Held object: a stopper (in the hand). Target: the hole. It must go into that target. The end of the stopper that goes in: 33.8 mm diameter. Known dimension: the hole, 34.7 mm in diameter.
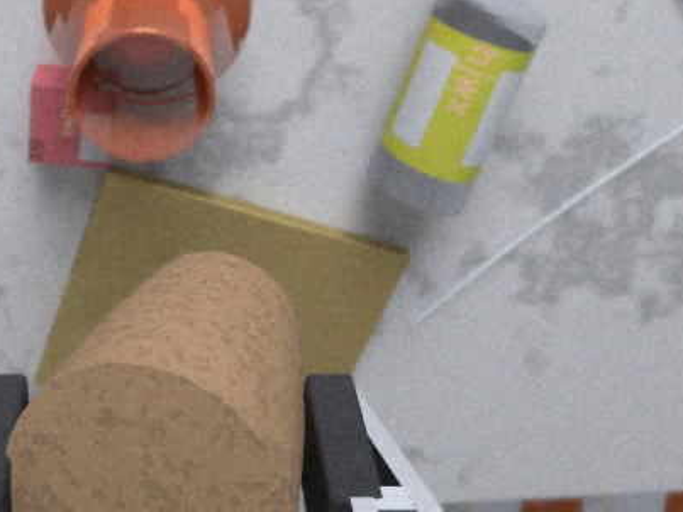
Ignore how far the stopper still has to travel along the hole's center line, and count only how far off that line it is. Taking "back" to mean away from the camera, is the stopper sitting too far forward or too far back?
too far back
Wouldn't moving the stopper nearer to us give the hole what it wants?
Yes
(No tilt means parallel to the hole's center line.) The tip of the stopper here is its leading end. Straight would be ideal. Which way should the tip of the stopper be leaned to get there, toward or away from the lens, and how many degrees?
Toward the lens, 14°
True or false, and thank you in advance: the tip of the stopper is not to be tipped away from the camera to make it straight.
True
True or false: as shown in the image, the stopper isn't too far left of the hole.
True
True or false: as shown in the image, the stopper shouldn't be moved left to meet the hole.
False
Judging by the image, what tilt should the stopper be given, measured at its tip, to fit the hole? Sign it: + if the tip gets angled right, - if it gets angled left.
-16°
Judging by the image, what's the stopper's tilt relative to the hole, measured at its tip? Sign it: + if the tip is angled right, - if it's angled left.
16°
